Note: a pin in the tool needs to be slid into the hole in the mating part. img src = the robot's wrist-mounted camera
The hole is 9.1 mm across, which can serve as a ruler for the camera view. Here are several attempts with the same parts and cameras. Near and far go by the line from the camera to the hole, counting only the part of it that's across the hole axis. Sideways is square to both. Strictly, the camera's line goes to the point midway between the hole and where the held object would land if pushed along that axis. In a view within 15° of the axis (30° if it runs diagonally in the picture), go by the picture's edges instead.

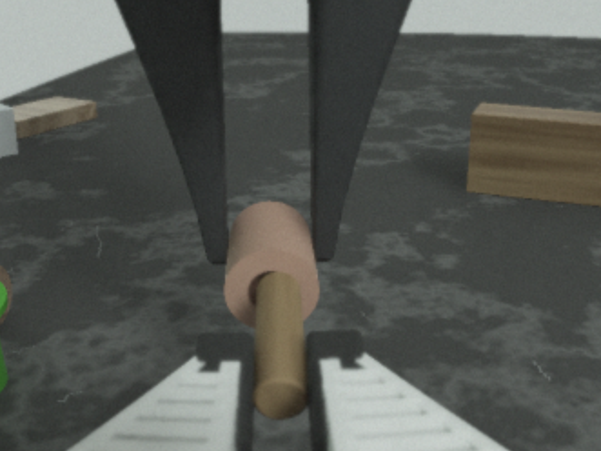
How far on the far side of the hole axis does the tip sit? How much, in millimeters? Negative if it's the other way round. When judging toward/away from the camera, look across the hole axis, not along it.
-0.6
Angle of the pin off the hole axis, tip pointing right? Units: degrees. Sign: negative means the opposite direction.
+1
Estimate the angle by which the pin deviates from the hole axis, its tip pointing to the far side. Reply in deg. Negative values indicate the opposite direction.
0
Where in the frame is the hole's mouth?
[271, 291]
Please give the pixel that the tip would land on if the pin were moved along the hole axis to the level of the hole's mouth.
[278, 288]

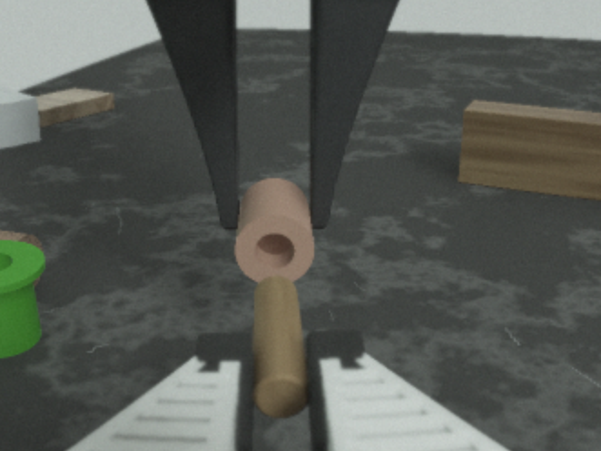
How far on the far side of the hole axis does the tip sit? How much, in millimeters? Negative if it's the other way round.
-3.7
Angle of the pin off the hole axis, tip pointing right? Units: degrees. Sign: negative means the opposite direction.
-1
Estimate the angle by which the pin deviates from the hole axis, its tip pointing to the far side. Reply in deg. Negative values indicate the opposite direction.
+3
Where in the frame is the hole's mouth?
[274, 251]
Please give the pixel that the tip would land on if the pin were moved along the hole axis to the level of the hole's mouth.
[275, 236]

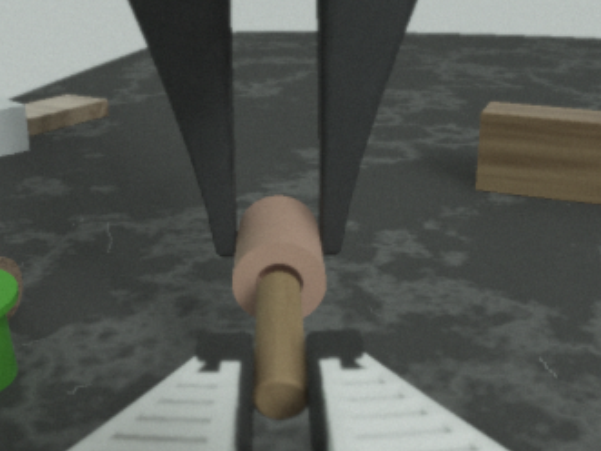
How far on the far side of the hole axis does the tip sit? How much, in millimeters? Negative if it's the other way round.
-0.1
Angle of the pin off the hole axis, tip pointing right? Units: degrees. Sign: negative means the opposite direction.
0
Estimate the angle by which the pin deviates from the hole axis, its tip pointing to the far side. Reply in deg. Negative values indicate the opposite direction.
0
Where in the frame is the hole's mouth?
[279, 284]
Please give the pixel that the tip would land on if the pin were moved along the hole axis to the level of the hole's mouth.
[278, 284]

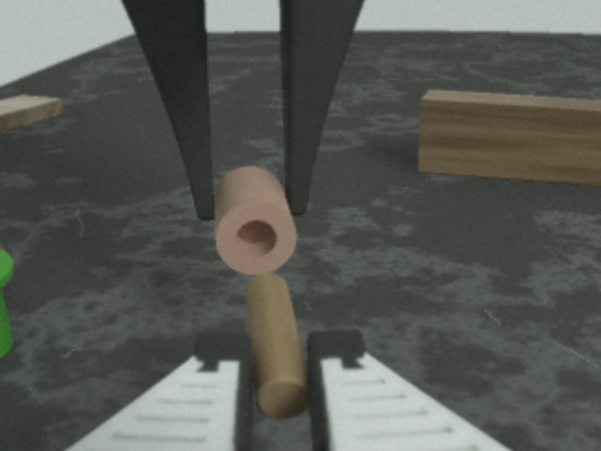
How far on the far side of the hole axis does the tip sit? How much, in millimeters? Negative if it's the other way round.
0.0
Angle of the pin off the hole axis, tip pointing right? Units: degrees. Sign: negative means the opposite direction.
+1
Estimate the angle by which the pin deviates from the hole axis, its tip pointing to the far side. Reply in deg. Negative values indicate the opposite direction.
0
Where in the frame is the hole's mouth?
[256, 239]
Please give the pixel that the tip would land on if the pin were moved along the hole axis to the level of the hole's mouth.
[256, 238]

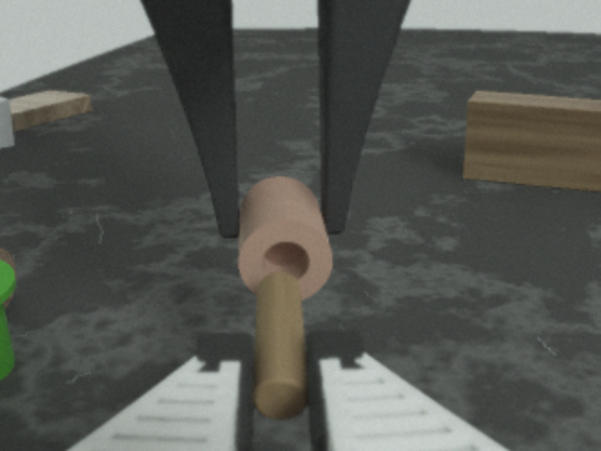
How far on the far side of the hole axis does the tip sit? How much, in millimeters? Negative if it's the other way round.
+3.7
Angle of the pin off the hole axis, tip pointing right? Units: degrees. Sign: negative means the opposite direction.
+2
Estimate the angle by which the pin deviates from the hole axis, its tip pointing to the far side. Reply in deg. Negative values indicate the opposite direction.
0
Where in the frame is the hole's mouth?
[285, 262]
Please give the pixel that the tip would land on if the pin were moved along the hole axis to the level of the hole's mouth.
[277, 280]

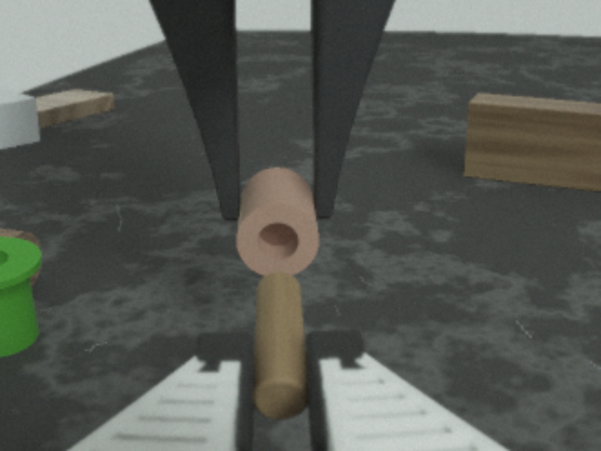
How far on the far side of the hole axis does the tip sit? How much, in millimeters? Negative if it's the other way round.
0.0
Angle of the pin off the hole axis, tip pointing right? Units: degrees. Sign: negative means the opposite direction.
0
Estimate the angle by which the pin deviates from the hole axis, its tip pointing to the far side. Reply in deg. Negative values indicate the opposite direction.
0
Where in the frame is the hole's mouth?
[277, 241]
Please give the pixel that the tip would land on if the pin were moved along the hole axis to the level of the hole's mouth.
[277, 241]

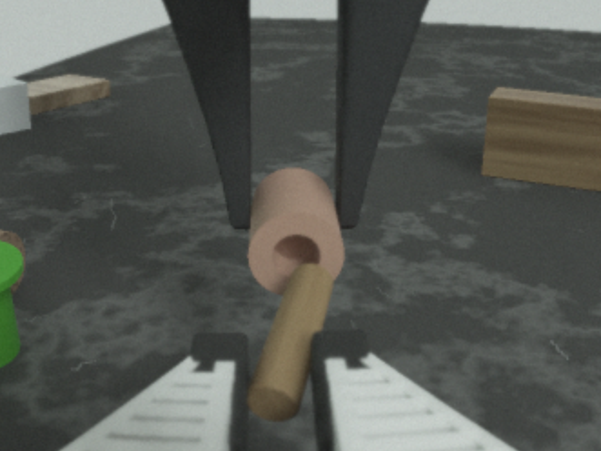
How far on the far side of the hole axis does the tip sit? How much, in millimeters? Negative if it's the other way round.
+4.2
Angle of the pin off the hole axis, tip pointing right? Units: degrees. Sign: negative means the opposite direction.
+14
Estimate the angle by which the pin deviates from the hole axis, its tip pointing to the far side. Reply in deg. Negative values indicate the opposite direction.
-3
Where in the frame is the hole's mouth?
[296, 256]
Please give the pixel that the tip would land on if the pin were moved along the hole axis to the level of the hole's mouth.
[311, 274]

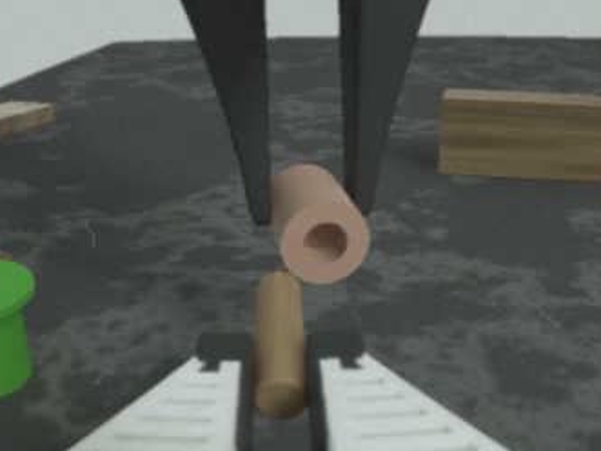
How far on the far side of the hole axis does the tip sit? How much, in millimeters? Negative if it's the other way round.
+1.7
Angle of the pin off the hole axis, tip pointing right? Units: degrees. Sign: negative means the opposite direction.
+8
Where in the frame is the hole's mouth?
[325, 243]
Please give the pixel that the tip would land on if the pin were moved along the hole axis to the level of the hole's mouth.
[273, 273]
